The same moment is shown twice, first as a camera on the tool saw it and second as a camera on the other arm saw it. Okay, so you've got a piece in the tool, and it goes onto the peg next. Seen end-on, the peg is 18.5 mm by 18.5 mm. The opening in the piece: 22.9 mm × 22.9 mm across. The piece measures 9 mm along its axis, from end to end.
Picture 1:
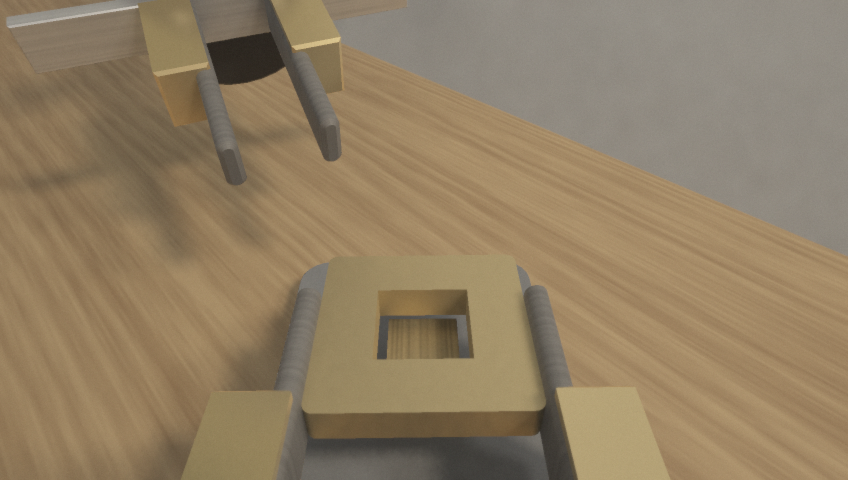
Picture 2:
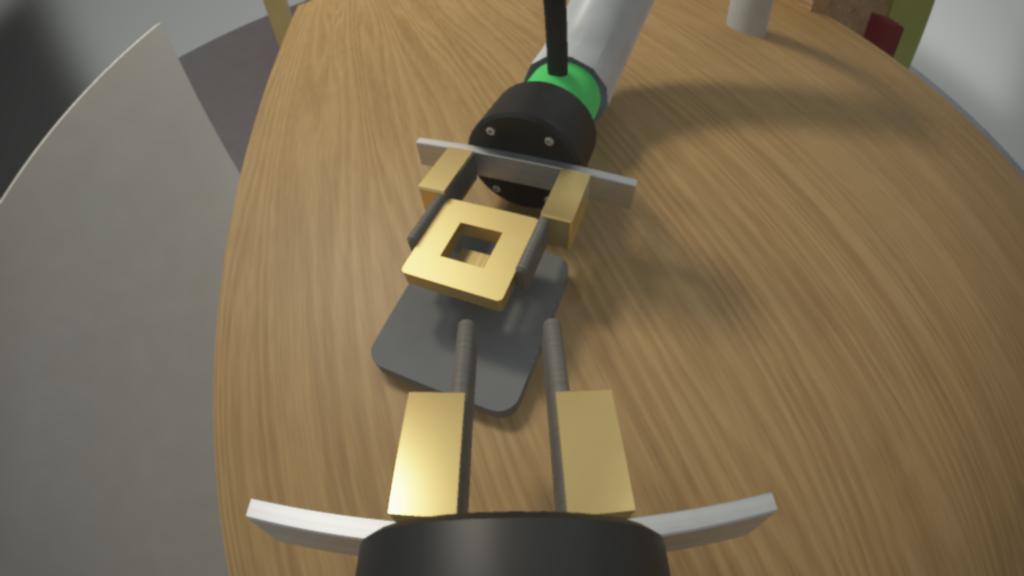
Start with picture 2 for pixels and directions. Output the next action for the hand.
Move the piece 2.2 mm left and 3.4 mm toward the camera. Then push it straight on.
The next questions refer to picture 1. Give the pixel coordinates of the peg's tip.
(423, 344)
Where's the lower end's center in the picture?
(423, 347)
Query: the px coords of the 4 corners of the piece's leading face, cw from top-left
(333, 281), (511, 279), (542, 436), (305, 439)
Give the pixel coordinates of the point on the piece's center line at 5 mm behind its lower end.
(423, 334)
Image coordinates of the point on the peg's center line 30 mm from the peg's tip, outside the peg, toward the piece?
(421, 254)
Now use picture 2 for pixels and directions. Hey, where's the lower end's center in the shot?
(473, 256)
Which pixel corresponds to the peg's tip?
(471, 266)
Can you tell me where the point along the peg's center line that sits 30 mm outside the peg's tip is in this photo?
(462, 224)
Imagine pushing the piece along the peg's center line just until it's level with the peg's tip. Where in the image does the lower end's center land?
(474, 260)
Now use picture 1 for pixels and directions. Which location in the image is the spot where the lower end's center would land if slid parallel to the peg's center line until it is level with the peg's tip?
(423, 356)
